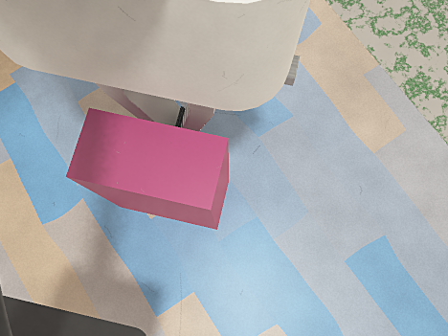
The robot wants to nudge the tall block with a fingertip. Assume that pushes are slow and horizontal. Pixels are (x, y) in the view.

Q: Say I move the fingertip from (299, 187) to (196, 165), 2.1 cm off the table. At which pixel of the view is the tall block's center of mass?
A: (164, 179)

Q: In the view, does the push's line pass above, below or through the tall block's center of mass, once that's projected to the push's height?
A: Above it

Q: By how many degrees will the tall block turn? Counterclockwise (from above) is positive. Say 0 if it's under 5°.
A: 17
